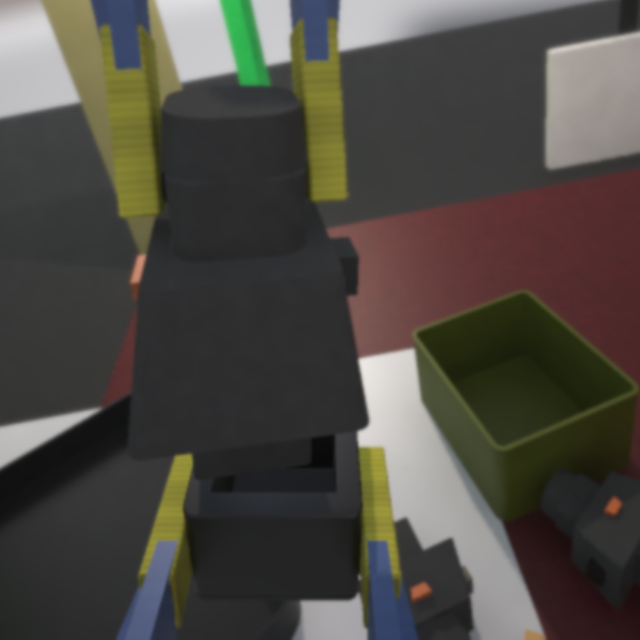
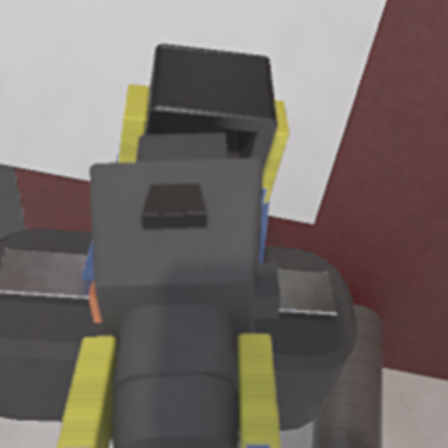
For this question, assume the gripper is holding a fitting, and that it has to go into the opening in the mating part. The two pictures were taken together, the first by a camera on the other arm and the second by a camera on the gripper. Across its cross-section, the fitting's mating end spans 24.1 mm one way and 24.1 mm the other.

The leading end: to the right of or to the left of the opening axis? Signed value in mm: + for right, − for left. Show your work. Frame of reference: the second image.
Leading end at [184, 162], opening at [205, 157]
Gap along the axis ≈ 2.8 mm
Pushed straight in, it lands at [184, 155]
Its miss has a component of 21.0 px left
Scale that way ≈ 3.42 px/mm
Offset = 21.0 / 3.42 = 6.1 mm
Answer: -6.1
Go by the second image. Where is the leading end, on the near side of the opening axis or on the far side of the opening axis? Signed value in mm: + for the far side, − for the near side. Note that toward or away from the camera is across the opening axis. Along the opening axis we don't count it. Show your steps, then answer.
The second image: leading end at [184, 162], opening at [205, 157]
The first image: leading end at [250, 430], opening at [278, 440]
Let g be the gap along the axis, d the offset away from the second image's camera, and s the offset to the right in the second image
s ≈ -6.1 mm
In the second image it looks 1.3 mm out along the axis: 0.76 g + 0.65 d + 0.01 s = 1.3
In the first image it looks 2.6 mm out along the axis: 0.66 g - 0.75 d + 0.01 s = 2.6
Solving: g = 2.8 mm, d = -1.1 mm
Answer: -1.1
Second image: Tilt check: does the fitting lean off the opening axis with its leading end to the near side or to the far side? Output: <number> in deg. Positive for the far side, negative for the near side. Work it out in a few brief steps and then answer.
If it were straight, the fitting would be seen about 50° from end-on
It's seen about 48° from end-on
Its back end leans 50 - 48 = 2° to the near side, so its leading end points to the far side
Answer: 2
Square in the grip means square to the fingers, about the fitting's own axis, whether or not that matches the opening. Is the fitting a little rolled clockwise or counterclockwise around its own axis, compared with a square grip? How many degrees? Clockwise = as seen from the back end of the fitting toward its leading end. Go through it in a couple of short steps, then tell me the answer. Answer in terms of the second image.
Across its leading end, its midline runs from [144, 163] to [223, 161]
Square in the fingers, that would run from [144, 163] to [223, 161]
So it's rolled about 0°
Answer: 0°
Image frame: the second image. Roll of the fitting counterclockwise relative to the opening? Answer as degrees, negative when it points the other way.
10
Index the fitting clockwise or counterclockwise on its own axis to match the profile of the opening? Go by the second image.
Clockwise
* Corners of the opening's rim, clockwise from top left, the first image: [229, 397], [334, 397], [336, 492], [210, 492]
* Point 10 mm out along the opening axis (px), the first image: [276, 408]
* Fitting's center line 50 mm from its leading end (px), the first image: [239, 234]
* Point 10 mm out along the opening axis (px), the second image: [205, 185]
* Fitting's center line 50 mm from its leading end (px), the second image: [179, 331]
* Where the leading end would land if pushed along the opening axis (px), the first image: [251, 439]
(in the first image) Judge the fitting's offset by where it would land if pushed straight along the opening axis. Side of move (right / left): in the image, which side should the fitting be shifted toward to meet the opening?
Right
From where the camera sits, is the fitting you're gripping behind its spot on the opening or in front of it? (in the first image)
Behind
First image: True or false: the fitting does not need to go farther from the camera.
True
